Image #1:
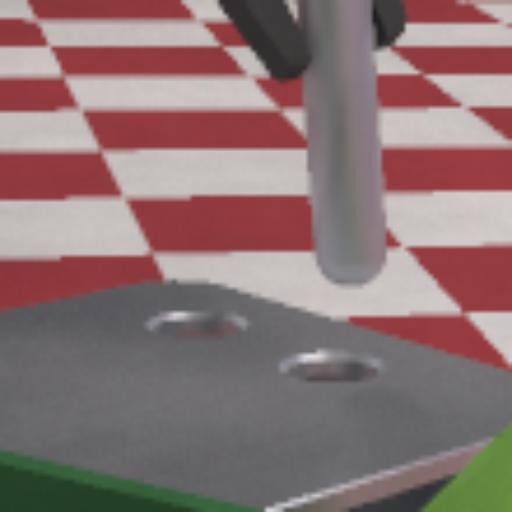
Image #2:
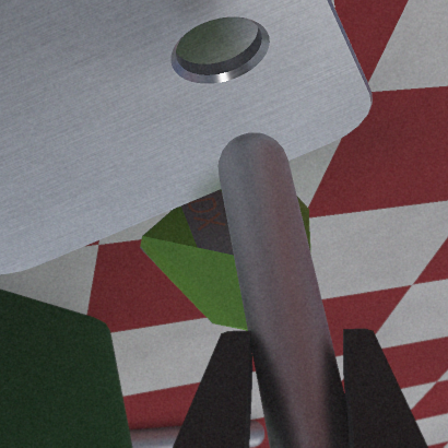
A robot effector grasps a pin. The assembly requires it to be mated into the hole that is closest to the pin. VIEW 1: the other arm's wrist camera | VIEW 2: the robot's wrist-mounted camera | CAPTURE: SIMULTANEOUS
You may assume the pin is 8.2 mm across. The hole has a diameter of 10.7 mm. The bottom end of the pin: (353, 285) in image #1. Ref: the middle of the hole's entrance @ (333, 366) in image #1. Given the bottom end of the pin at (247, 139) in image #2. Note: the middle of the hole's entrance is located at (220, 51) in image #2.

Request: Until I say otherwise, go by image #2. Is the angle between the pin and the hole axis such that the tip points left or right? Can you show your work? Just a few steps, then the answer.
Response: Tip at (247, 139)
30 mm back along its center line: (299, 381)
If it were straight, that would be at (322, 379)
The difference has a component of 22.5 px left
At about 9.96 px/mm, that's 22.5 / 9.96 = 2.3 mm
Its back end leans asin(2.3 / 30) = 4° that way, so its tip points right
=> right
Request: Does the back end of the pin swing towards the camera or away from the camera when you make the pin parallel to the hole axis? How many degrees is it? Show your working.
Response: If it were straight, the pin would be seen about 58° from end-on
It's seen about 55° from end-on
Its back end leans 58 - 55 = 3° towards the camera, so its tip points away from the camera
=> 3° away
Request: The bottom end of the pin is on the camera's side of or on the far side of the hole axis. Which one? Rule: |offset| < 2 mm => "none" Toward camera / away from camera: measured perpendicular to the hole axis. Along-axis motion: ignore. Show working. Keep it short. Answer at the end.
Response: Image #2: tip at (247, 139), hole at (220, 51)
Image #1: tip at (353, 285), hole at (333, 366)
Let g be the gap along the axis, d the offset away from image #2's camera, and s the offset to the right in image #2
s ≈ -0.1 mm
In image #2 it looks 10.8 mm out along the axis: 0.79 g + 0.61 d = 10.8
In image #1 it looks 9.3 mm out along the axis: 0.96 g - 0.24 d + 0.16 s = 9.3
Solving: g = 10.7 mm, d = 3.9 mm
=> far side
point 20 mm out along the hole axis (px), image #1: (336, 198)
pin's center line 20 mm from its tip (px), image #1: (341, 113)
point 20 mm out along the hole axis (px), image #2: (264, 190)
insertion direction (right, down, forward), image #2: [-0.27, -0.80, 0.53]
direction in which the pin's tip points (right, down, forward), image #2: [-0.20, -0.80, 0.56]
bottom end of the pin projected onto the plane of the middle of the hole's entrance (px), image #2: (225, 70)
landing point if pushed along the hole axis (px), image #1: (351, 375)
